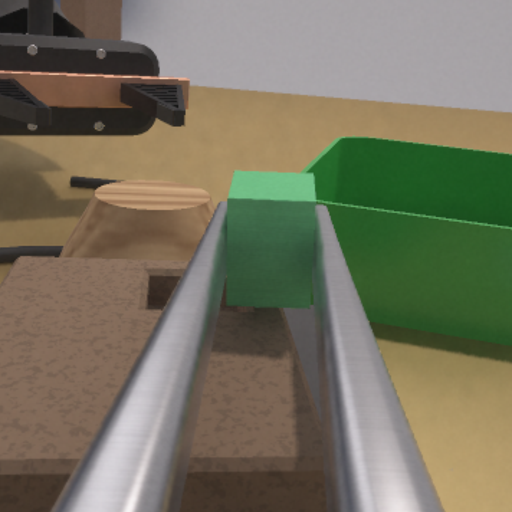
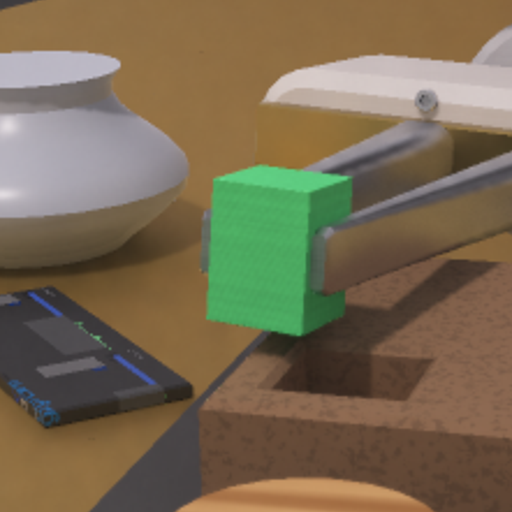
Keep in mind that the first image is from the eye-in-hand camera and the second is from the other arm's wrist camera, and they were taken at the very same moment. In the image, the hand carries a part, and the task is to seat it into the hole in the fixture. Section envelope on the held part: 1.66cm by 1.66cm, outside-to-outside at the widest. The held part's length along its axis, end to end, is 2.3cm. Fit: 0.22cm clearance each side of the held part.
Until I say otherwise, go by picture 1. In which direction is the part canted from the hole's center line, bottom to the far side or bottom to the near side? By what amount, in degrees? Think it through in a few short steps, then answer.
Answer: If it were straight, the part would be seen about 68° from end-on
It's seen about 62° from end-on
Its upper end leans 68 - 62 = 6° to the near side, so its bottom points to the far side
So: far side, 6 degrees
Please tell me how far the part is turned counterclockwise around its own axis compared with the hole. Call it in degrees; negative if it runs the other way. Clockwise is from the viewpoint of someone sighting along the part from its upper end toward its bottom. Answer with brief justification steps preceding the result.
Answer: Across its bottom, its midline runs from (229, 286) to (309, 289)
Matched to the hole, that would run from (229, 289) to (308, 286)
So it's rolled about 8° clockwise
So: -8
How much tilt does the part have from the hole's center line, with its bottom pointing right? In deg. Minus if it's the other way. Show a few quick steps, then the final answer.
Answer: Bottom at (269, 287)
20 mm back along its center line: (272, 198)
If it were straight, that would be at (277, 195)
The difference has a component of 4.8 px left
At about 4.99 px/mm, that's 4.8 / 4.99 = 1.0 mm
Its upper end leans asin(1.0 / 20) = 3° that way, so its bottom points right
So: 3
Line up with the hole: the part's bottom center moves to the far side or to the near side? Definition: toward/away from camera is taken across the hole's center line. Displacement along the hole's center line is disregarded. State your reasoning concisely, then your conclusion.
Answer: Picture 1: bottom at (269, 287), hole at (195, 288)
Picture 2: bottom at (276, 317), hole at (352, 368)
Let g be the gap along the axis, d the offset away from picture 1's camera, and s the offset to the right in picture 1
s ≈ 15.6 mm
In picture 1 it looks 0.8 mm out along the axis: 0.92 g + 0.38 d - 0.02 s = 0.8
In picture 2 it looks 8.3 mm out along the axis: 0.94 g - 0.32 d + 0.12 s = 8.3
Solving: g = 4.3 mm, d = -7.5 mm
So: far side
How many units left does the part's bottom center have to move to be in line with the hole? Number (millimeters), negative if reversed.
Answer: 15.6
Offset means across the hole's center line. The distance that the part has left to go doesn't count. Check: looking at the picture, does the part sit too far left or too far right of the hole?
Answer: Too far right
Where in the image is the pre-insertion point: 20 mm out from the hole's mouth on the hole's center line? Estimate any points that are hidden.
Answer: (200, 200)
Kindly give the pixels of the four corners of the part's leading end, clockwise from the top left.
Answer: (232, 268), (308, 271), (310, 309), (226, 305)
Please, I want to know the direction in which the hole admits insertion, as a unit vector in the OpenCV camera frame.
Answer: [-0.08, 0.96, 0.26]
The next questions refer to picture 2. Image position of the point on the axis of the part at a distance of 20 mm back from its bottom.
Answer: (282, 194)
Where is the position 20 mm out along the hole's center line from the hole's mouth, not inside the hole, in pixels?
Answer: (349, 243)
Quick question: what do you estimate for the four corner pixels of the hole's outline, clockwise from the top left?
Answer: (305, 341), (434, 351), (402, 398), (266, 386)
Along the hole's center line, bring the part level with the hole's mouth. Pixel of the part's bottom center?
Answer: (276, 342)
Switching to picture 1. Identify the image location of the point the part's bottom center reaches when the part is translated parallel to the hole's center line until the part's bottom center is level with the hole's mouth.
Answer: (267, 306)
